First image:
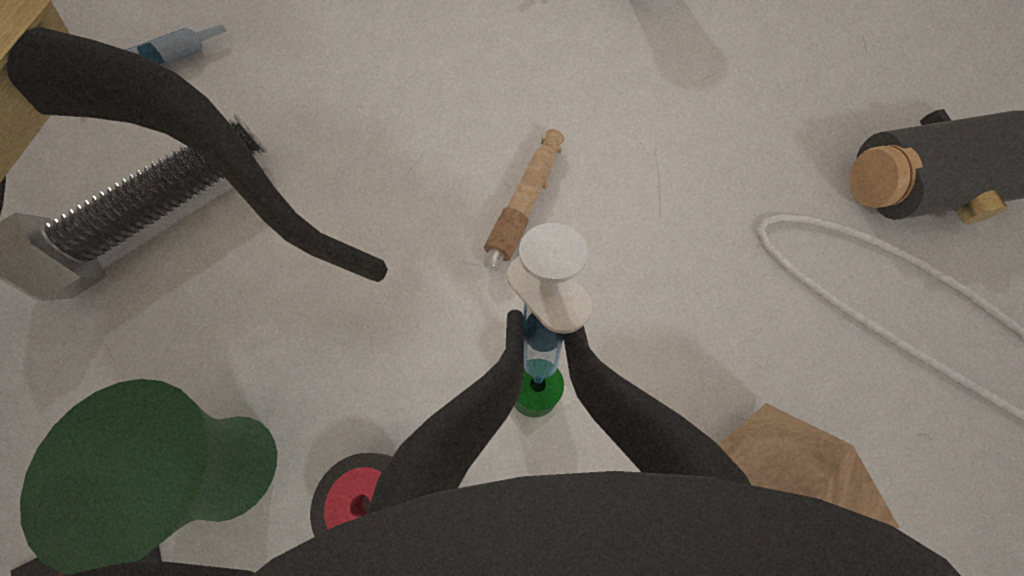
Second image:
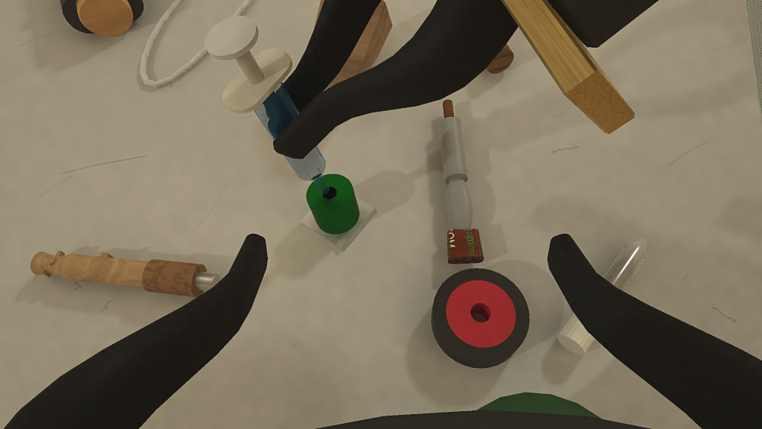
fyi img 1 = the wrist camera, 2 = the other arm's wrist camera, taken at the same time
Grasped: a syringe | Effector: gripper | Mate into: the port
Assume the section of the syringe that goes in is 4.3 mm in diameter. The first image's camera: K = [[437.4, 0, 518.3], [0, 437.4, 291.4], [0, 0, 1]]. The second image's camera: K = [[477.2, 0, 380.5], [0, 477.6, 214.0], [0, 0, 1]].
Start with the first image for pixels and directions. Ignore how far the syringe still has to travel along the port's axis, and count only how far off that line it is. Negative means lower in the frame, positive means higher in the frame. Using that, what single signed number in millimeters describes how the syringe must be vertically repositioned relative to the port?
-1.3 mm
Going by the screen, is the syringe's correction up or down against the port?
The correction is down on the screen.
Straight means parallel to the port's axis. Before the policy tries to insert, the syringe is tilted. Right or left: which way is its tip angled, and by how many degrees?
Right, 3 degrees
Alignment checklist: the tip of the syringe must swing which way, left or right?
left
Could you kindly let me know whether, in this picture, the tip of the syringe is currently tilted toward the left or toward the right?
The tip is tilted toward the right.
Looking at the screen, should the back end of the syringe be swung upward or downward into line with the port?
downward
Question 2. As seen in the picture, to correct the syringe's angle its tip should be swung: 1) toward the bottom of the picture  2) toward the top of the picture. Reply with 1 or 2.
2
